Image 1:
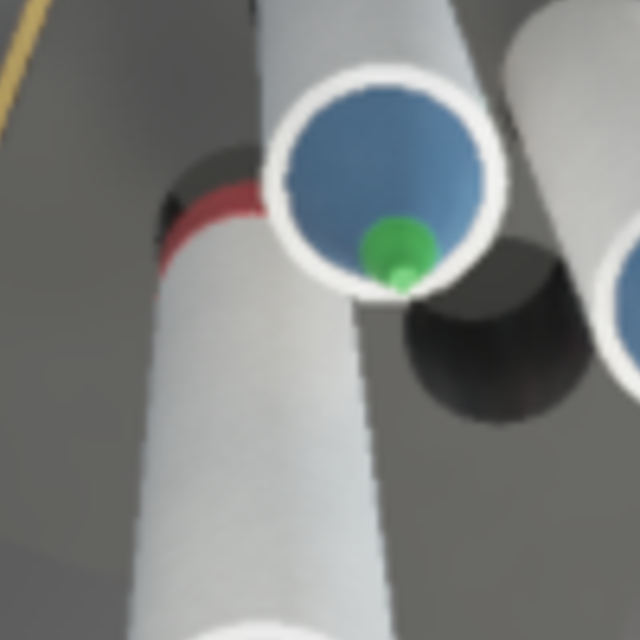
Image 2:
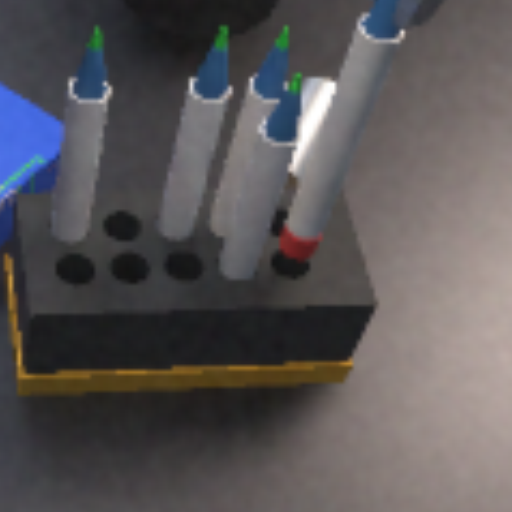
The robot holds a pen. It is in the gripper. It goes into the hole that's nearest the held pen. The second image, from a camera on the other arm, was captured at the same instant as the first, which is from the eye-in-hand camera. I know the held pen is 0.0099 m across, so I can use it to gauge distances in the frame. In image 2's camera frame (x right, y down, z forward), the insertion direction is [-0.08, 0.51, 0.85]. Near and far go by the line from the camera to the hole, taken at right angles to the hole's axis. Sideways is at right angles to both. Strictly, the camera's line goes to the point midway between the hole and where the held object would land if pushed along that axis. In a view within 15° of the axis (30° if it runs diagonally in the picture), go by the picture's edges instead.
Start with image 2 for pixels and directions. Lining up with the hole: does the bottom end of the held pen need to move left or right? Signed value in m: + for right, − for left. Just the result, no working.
-0.0001
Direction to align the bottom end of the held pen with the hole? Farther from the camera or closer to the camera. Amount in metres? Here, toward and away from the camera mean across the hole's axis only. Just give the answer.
Closer, 0.0001 m
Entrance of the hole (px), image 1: [252, 239]
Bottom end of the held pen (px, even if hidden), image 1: [253, 269]
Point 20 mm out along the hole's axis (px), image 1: [255, 332]
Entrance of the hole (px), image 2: [290, 263]
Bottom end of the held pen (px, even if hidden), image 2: [296, 247]
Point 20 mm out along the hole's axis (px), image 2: [309, 211]
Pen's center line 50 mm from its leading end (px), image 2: [352, 102]
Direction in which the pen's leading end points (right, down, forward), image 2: [-0.08, 0.51, 0.85]
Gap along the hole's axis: 0.0062 m
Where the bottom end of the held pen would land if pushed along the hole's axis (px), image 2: [290, 263]
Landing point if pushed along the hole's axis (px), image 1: [252, 242]
